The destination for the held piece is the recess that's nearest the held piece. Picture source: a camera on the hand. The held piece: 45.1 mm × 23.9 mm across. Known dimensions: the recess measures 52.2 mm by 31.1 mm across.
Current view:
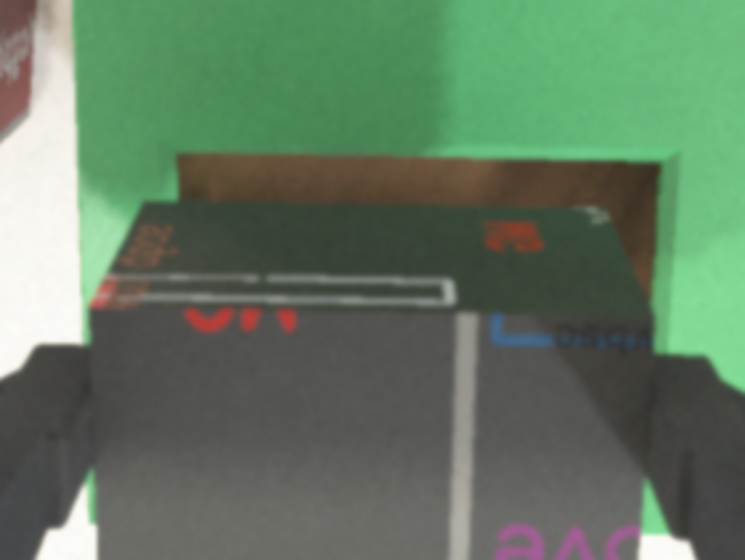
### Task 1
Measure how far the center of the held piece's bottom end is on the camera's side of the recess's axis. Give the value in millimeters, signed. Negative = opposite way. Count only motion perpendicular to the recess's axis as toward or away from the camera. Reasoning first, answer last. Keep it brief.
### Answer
Leading end at (371, 319), recess at (415, 299)
Gap along the axis ≈ 14.5 mm
Pushed straight in, it lands at (372, 277)
Its miss has a component of 22.8 px toward the camera
Scale that way ≈ 8.83 px/mm
Offset = 22.8 / 8.83 = 2.6 mm
So: 2.6

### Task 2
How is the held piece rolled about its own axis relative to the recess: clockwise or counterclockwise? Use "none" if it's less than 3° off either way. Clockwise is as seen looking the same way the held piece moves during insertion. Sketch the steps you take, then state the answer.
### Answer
Across its leading end, its midline runs from (146, 315) to (597, 323)
Matched to the recess, that would run from (146, 315) to (597, 323)
So it's rolled about 0°
So: none

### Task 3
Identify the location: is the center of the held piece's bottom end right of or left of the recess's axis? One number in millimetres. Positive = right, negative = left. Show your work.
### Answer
Leading end at (371, 319), recess at (415, 299)
Gap along the axis ≈ 14.5 mm
Pushed straight in, it lands at (372, 277)
Its miss has a component of 42.4 px left
Scale that way ≈ 9.22 px/mm
Offset = 42.4 / 9.22 = 4.6 mm
So: -4.6

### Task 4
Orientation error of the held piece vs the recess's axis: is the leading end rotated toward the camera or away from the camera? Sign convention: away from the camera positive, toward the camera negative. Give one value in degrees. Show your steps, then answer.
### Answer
Leading end at (371, 319)
30 mm back along its center line: (369, 438)
If it were straight, that would be at (369, 431)
The difference has a component of 7.2 px away from the camera
At about 11.32 px/mm, that's 7.2 / 11.32 = 0.6 mm
Its tail end leans asin(0.6 / 30) = 1° that way, so its leading end points toward the camera
So: -1
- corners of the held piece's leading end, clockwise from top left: (143, 199), (604, 207), (591, 433), (149, 425)
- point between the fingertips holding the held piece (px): (370, 389)
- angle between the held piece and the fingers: 2°
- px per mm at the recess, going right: 9.2
